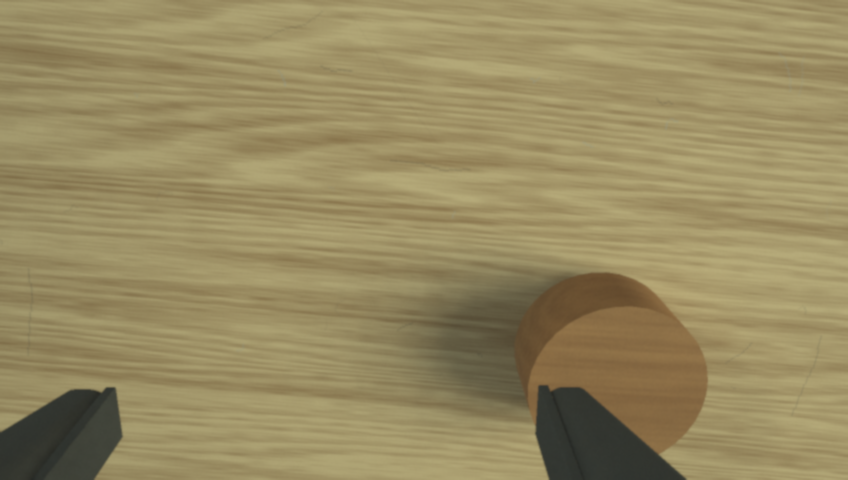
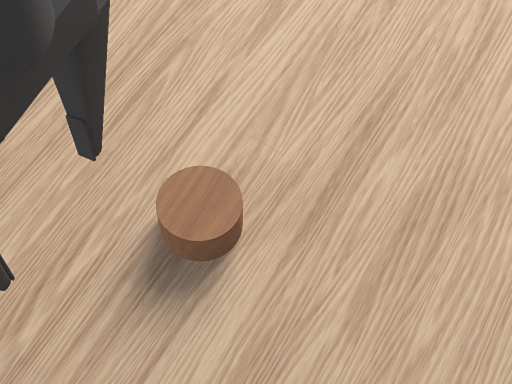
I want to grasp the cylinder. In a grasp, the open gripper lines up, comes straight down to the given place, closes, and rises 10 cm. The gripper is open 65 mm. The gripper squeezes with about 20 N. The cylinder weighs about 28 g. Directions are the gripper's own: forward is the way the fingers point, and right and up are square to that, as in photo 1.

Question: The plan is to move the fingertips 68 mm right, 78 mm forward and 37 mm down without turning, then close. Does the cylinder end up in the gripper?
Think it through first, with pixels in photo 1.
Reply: Open fingertips: [493, 377] and [724, 376]
Their height above the table: 18 mm
Way in: clear.
The fingers overlap it by 8 mm from their tips.
Width at the pads: 47 mm
Once gripped, the pads press on it head-on.
Weight: about 28 g
Center of mass: [605, 367], 1 mm horizontally from the middle of where it's gripped
The pads can hold that.
Answer: Yes

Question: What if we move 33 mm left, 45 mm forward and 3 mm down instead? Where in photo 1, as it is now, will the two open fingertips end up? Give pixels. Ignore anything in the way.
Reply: [49, 312] and [350, 311]

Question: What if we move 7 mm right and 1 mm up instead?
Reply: [163, 407] and [579, 405]

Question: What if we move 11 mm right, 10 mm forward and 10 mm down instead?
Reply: [215, 428] and [586, 426]

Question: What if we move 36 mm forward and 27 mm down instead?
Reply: [202, 433] and [502, 431]

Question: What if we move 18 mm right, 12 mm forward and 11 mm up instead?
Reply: [250, 316] and [634, 315]

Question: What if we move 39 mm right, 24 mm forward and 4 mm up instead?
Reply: [376, 320] and [719, 319]

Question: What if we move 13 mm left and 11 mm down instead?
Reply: [45, 474] and [450, 471]
